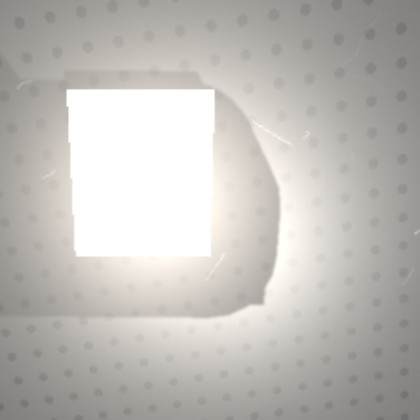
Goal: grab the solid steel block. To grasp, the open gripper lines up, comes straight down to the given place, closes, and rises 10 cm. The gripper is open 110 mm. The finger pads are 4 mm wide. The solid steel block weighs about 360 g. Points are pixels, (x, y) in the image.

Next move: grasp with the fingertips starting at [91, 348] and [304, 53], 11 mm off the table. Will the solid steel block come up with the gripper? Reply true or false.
false
